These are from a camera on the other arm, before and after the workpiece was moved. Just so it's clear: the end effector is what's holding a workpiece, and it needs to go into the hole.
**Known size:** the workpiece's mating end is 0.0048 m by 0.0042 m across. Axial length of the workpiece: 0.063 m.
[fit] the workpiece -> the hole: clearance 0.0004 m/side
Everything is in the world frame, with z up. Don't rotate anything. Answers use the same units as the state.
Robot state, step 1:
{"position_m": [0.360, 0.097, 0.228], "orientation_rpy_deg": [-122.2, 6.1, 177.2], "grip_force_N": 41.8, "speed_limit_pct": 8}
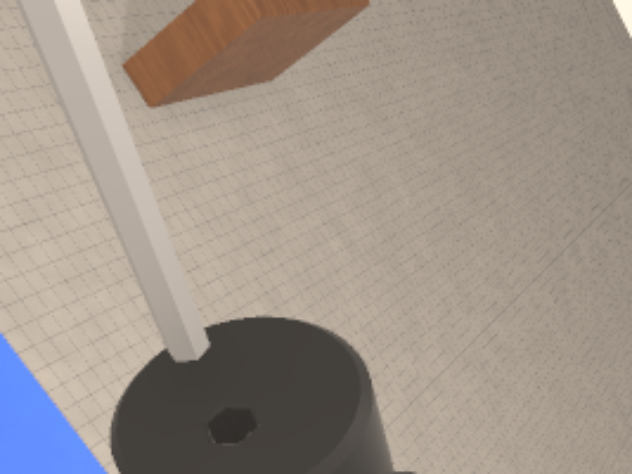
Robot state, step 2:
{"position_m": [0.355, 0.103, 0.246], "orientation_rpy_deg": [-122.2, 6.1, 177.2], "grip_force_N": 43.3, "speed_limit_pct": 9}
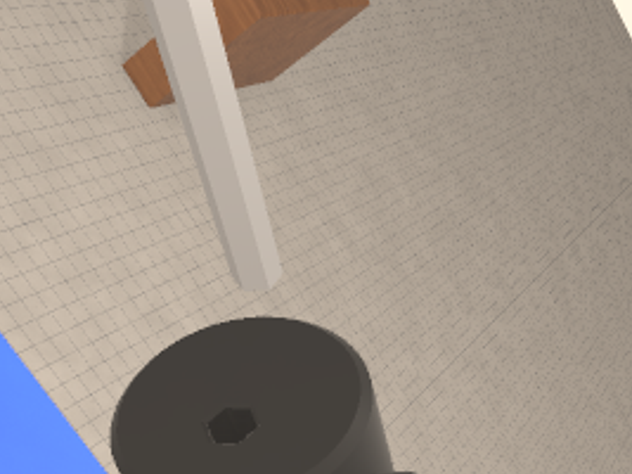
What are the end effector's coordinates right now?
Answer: [0.355, 0.103, 0.246]
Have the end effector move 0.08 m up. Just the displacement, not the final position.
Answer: [0.000, 0.000, 0.080]
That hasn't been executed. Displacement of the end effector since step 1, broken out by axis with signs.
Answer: [-0.005, 0.006, 0.018]
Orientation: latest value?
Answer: [-122.2, 6.1, 177.2]
